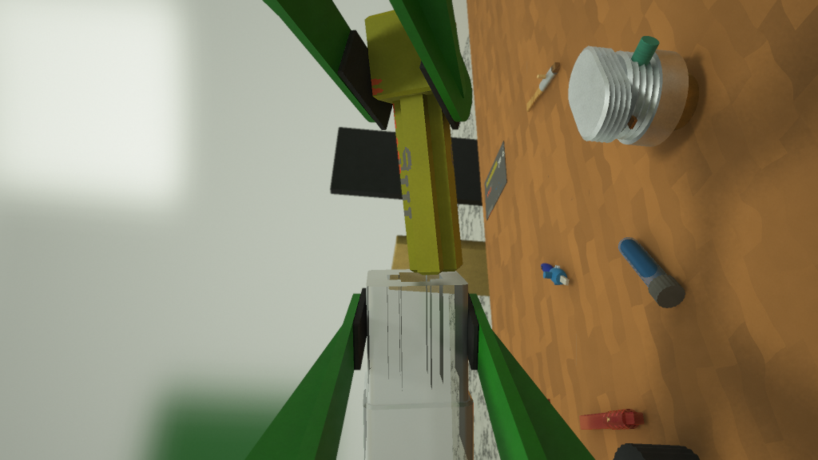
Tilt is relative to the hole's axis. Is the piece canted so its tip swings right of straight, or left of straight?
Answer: Right

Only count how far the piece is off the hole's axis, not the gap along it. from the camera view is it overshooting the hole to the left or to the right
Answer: to the right

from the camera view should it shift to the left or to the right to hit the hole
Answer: to the left
